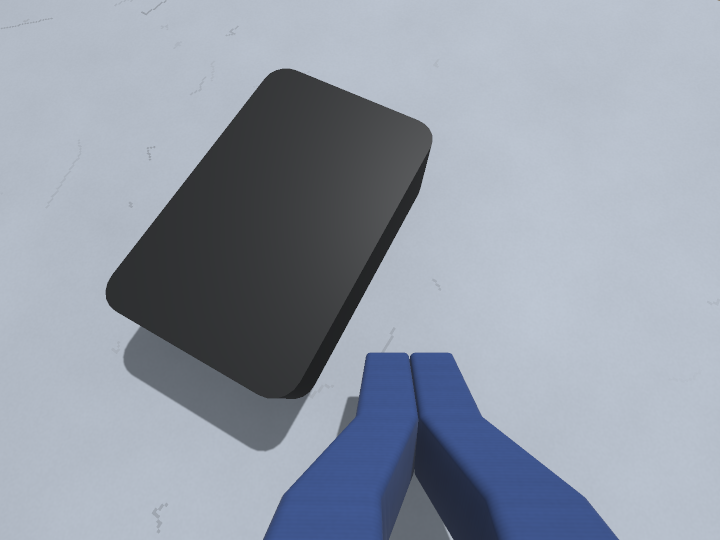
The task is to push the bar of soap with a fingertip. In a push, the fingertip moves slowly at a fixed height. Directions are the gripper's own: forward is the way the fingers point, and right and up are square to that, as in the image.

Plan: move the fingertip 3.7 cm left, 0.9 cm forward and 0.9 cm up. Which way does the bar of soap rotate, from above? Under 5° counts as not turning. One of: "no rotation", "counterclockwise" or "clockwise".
clockwise
